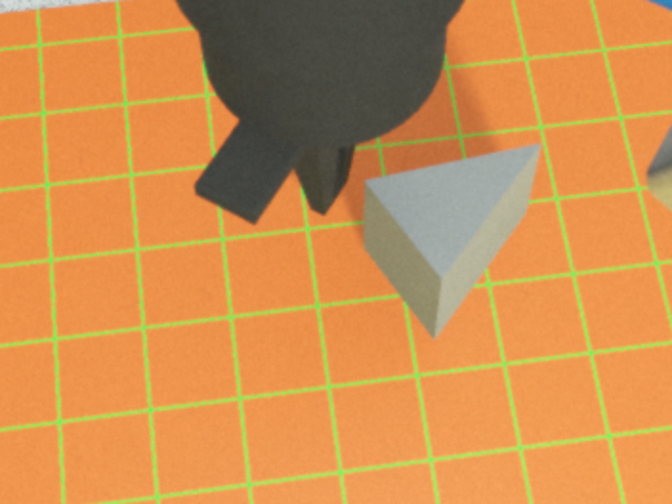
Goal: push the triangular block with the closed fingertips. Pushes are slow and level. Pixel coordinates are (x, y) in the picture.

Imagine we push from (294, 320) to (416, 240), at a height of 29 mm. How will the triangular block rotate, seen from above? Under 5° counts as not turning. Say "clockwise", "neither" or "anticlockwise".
neither
